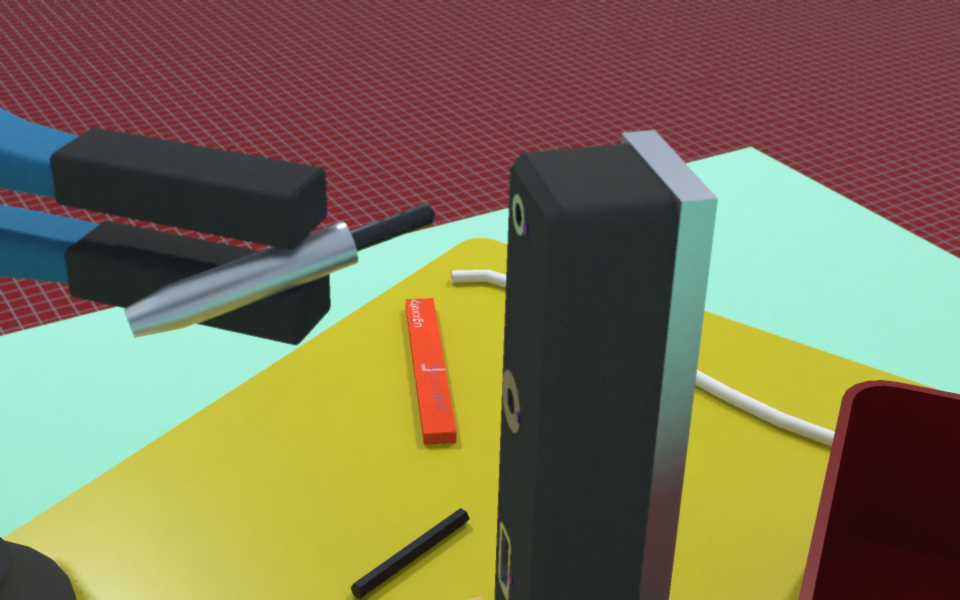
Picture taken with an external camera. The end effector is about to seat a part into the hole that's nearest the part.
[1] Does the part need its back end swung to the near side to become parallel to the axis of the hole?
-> no
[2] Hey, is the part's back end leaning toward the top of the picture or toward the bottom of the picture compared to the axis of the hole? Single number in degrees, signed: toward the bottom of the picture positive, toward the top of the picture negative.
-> 14
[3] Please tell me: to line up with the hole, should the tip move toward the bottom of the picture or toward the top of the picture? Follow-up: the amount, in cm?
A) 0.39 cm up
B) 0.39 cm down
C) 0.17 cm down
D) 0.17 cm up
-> C
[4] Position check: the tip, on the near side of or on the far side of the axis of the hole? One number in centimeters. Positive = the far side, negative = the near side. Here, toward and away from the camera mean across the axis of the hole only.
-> 0.37
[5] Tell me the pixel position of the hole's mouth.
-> (518, 214)
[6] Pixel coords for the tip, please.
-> (431, 212)
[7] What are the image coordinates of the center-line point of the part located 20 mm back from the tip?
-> (313, 256)
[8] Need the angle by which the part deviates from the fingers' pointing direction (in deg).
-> 46 deg
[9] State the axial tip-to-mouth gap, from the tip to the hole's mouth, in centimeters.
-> 1.30 cm
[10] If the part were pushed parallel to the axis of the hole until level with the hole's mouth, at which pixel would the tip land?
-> (511, 204)
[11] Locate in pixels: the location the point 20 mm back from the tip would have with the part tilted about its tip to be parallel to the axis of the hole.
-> (304, 224)
